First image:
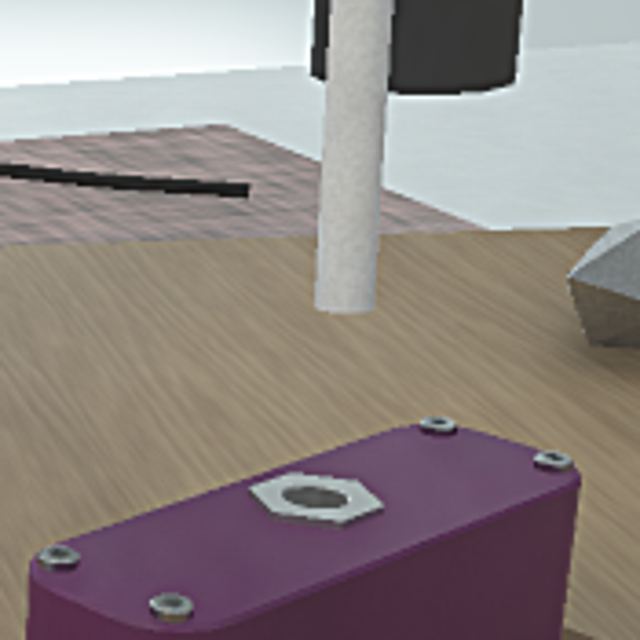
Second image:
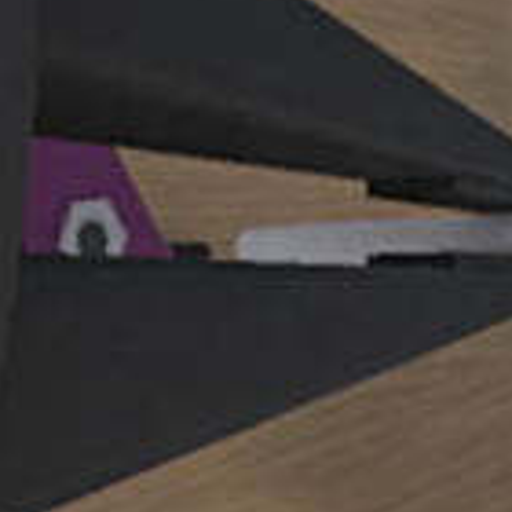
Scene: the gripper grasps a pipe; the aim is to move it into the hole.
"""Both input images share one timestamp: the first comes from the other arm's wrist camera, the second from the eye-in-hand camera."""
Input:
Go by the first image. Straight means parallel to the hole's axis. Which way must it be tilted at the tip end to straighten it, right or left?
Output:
left
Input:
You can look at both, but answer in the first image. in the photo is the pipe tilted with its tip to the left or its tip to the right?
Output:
right
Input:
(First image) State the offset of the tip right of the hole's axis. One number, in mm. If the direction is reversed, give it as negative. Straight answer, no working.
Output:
1.4
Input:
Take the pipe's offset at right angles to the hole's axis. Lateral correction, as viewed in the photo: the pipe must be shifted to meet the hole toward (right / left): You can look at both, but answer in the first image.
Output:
Left
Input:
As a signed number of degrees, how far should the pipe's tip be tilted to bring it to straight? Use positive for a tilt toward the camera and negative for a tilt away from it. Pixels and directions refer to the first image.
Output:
-5°
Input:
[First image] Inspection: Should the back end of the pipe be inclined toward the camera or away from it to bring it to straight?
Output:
The back end should be inclined 5° toward the camera.
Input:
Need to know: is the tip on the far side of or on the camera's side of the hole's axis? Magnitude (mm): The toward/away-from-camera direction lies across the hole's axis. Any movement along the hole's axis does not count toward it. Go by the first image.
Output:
13.0 mm to the camera's side
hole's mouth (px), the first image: (315, 496)
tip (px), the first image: (344, 307)
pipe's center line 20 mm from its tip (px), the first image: (353, 144)
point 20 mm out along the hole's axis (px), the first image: (328, 352)
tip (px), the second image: (250, 247)
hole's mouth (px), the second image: (94, 240)
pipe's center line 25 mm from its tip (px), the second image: (349, 243)
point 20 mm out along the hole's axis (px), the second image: (163, 236)
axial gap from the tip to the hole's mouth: 30.1 mm
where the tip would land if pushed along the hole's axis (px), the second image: (142, 252)
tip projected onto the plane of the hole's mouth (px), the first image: (324, 534)
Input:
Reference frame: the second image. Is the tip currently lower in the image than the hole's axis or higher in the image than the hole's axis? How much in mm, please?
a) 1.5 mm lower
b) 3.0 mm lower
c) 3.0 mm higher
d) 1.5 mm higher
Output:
b
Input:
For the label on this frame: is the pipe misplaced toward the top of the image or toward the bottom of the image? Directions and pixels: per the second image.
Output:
Bottom
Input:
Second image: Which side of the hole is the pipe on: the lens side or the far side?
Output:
the far side
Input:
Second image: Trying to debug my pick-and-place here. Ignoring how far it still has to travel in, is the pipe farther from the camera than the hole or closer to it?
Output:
Farther
